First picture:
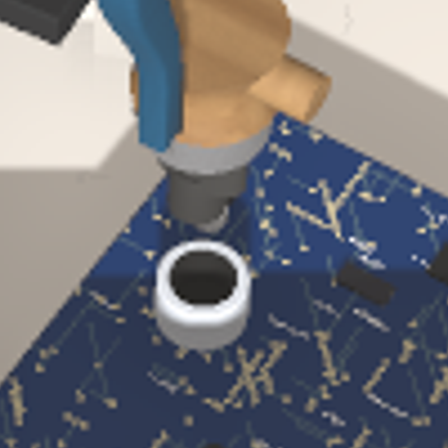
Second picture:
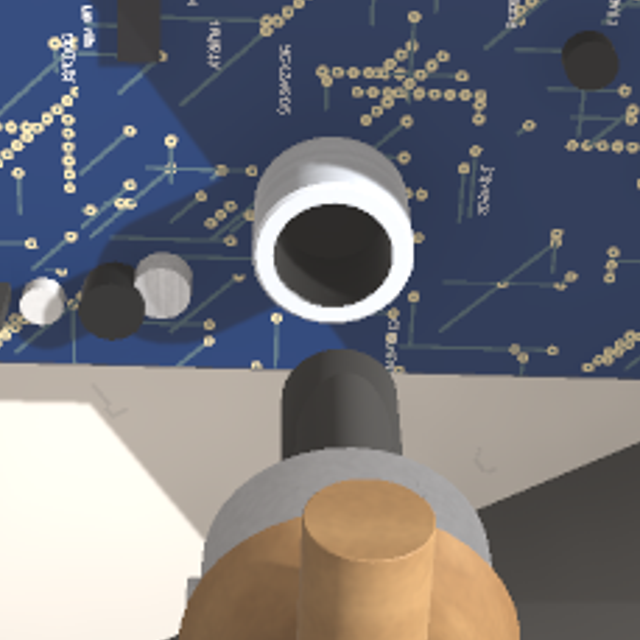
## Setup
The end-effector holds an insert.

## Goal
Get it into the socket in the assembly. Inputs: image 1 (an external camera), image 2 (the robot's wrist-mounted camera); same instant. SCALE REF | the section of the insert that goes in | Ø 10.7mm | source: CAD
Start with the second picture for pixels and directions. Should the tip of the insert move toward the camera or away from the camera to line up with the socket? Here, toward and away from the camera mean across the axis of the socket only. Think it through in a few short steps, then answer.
The second picture: tip at [339, 395], socket at [333, 256]
The first picture: tip at [197, 201], socket at [203, 277]
Let g be the gap along the axis, d the offset away from the second picture's camera, and s the offset to the right in the second picture
s ≈ 0.1 mm
In the second picture it looks 12.9 mm out along the axis: 0.5 g + 0.87 d = 12.9
In the first picture it looks -1.6 mm across the axis (right is positive): -0.9 d - 0.43 s = -1.6
Solving: g = 22.8 mm, d = 1.7 mm
Final answer: toward
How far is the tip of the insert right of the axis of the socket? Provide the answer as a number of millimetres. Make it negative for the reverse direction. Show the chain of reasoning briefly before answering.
Tip at [339, 395], socket at [333, 256]
Gap along the axis ≈ 22.9 mm
Pushed straight in, it lands at [334, 270]
Its miss has a component of 0.6 px right
Scale that way ≈ 9.56 px/mm
Offset = 0.6 / 9.56 = 0.1 mm
Final answer: +0.1
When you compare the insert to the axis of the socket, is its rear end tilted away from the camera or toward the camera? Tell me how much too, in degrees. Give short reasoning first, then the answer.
If it were straight, the insert would be seen about 35° from end-on
It's seen about 33° from end-on
Its rear end leans 35 - 33 = 2° toward the camera, so its tip points away from the camera
Final answer: toward, 2 degrees
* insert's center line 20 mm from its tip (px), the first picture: [202, 134]
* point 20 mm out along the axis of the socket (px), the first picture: [205, 214]
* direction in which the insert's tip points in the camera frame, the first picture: [-0.02, 0.53, 0.85]
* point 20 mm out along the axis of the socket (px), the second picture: [337, 362]
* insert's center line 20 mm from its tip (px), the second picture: [344, 530]
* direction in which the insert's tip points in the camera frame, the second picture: [-0.02, -0.42, 0.91]
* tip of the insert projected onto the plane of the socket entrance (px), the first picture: [194, 274]
